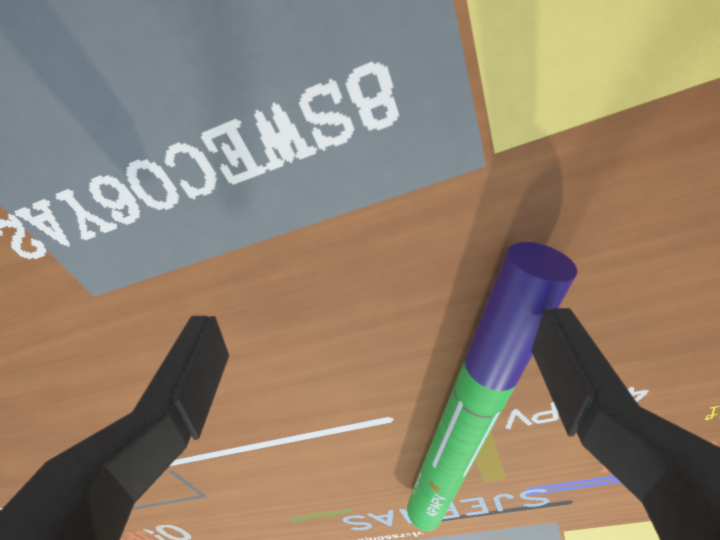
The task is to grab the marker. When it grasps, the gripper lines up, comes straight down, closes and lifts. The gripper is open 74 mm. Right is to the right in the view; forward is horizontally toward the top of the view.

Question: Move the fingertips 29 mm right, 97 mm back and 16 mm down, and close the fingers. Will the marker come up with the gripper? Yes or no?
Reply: Yes

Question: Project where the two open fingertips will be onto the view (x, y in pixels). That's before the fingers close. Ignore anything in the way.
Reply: (350, 471) and (530, 470)

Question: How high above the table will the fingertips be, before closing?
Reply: 4 mm

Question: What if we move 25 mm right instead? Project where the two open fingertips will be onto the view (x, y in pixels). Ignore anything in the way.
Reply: (326, 336) and (643, 330)

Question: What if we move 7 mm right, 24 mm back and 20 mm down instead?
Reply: (279, 342) and (517, 337)
